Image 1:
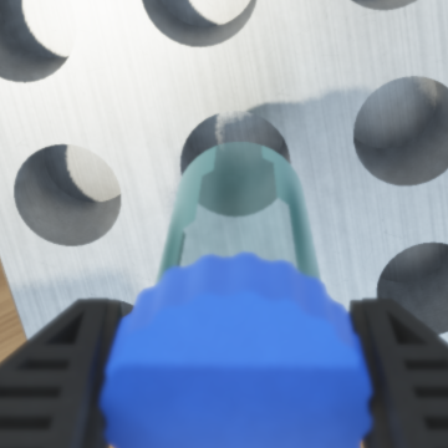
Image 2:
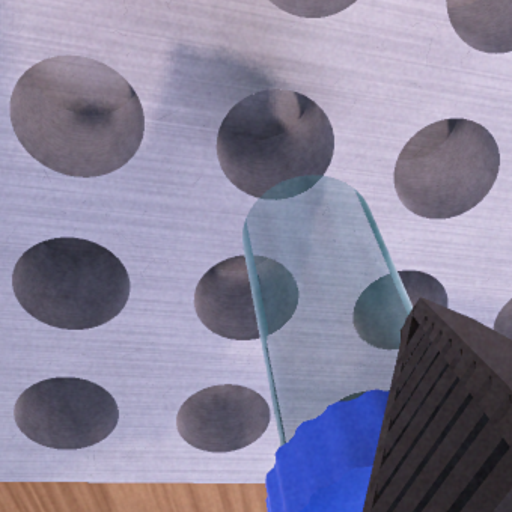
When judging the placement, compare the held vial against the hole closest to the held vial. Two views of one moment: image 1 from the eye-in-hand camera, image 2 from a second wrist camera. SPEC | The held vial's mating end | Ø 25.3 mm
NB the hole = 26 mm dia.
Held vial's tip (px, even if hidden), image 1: (240,202)
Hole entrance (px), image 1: (235,165)
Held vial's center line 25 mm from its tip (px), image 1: (239,251)
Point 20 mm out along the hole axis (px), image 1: (234,192)
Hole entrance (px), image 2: (276,146)
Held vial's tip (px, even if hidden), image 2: (308,233)
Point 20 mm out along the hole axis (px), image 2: (289,190)
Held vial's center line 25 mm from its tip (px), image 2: (332,309)
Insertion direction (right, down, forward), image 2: [-0.21, -0.63, 0.75]
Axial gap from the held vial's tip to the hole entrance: 3.3 cm
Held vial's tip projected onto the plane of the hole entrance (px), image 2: (284,155)
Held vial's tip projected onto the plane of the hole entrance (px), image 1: (241,155)
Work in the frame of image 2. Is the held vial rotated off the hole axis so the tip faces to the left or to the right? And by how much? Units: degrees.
0 degrees
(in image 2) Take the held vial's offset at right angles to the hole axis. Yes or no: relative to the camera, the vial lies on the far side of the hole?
Yes
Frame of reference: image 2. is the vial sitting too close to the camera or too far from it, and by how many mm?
too far from the camera, 3 mm
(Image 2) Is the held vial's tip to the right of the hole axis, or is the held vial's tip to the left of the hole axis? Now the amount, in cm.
Right, 0.1 cm
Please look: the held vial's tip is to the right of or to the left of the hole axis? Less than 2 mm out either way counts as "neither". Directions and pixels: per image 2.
neither
